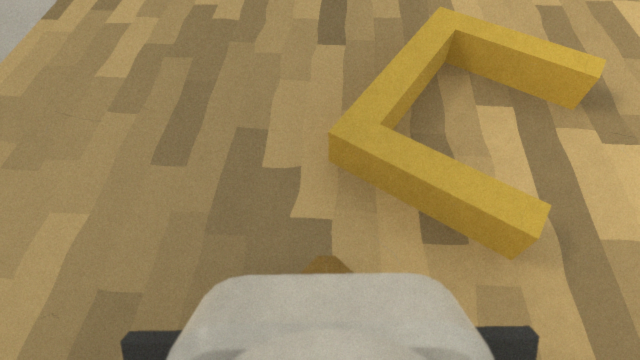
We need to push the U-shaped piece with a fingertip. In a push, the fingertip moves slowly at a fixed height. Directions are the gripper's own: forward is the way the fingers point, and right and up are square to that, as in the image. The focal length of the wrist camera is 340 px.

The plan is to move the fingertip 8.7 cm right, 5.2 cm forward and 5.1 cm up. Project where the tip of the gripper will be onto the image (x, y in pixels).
(474, 141)

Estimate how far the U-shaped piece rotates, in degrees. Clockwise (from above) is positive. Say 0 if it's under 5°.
-16

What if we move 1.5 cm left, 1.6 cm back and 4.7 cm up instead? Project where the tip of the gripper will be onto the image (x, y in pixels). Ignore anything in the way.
(285, 175)

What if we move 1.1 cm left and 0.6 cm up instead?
(301, 254)
